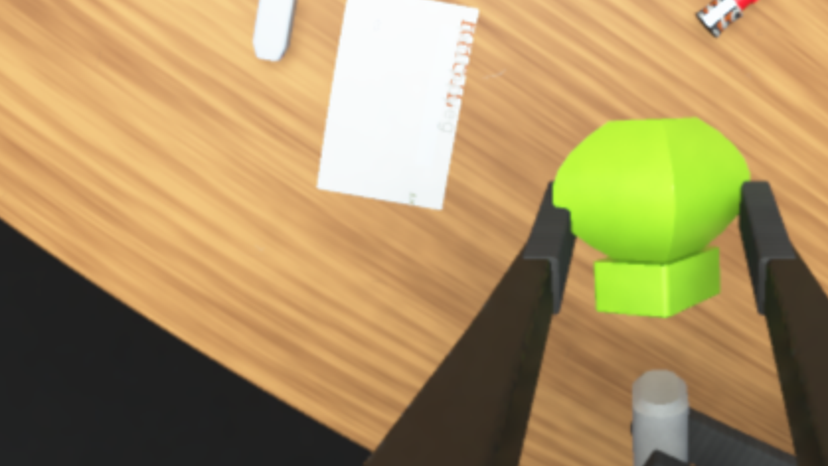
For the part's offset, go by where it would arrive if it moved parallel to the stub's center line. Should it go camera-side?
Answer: Yes.
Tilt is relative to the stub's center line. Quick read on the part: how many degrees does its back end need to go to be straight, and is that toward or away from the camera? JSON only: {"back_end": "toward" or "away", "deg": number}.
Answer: {"back_end": "toward", "deg": 10}
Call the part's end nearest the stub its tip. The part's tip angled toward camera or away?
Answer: toward
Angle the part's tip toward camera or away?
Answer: away
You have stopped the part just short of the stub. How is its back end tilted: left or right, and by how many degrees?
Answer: Left, 2°
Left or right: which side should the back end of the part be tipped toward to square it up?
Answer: Right
